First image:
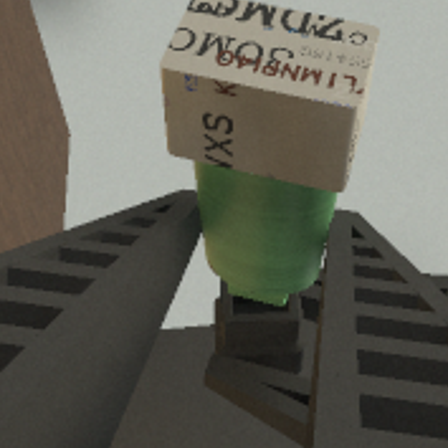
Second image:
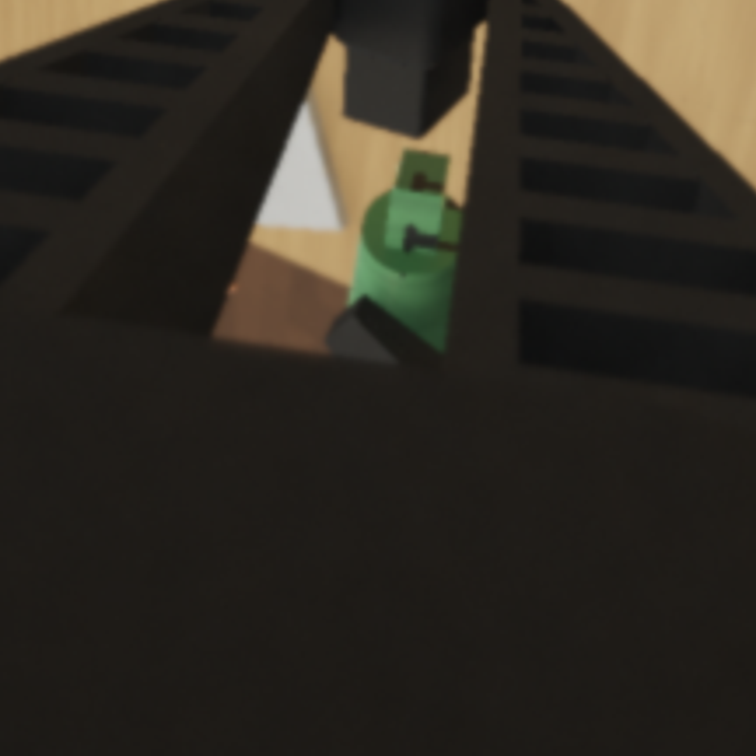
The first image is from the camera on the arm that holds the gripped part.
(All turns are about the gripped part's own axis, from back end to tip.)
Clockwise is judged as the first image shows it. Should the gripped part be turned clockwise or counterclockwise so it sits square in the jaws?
counterclockwise

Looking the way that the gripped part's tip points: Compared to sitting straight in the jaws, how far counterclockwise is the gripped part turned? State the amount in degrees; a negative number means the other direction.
-6.9

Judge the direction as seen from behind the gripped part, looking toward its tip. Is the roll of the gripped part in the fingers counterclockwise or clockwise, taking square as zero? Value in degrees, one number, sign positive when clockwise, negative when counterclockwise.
6.9
